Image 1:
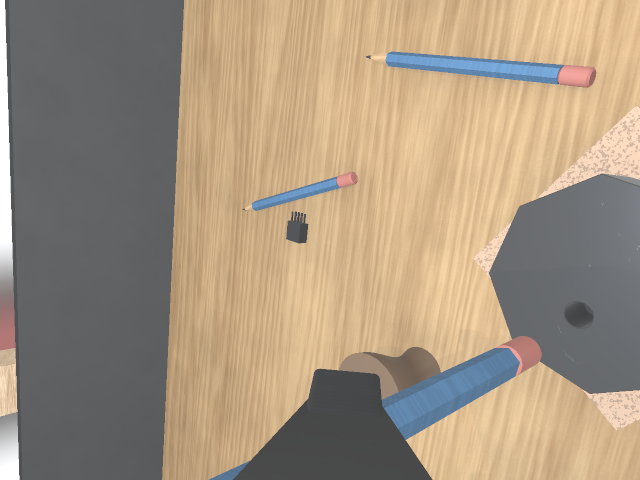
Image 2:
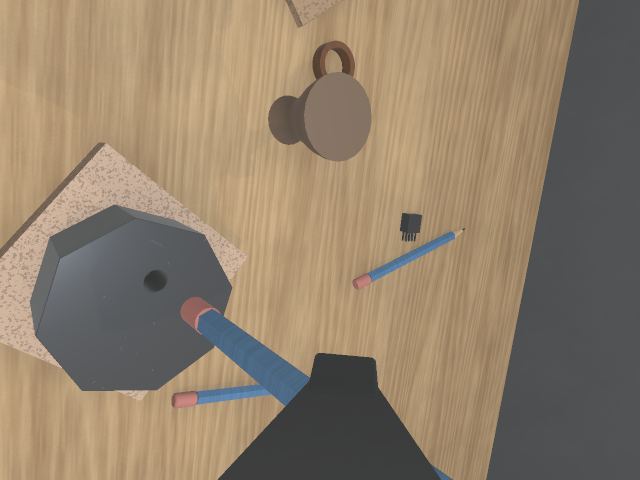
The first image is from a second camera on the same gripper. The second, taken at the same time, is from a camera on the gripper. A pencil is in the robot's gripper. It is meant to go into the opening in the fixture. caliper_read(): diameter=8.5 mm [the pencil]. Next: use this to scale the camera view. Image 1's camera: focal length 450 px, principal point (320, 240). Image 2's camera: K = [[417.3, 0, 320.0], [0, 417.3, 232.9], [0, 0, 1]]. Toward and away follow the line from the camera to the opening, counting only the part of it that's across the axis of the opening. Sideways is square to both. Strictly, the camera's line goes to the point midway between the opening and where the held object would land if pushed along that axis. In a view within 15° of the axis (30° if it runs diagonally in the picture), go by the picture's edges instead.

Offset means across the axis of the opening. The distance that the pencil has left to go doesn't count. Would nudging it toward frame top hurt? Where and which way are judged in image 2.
Yes
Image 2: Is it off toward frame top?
Yes
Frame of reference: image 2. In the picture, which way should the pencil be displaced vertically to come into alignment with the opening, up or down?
Down
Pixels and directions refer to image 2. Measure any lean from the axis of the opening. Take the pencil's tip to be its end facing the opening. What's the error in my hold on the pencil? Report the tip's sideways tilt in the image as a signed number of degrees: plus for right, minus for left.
-2°
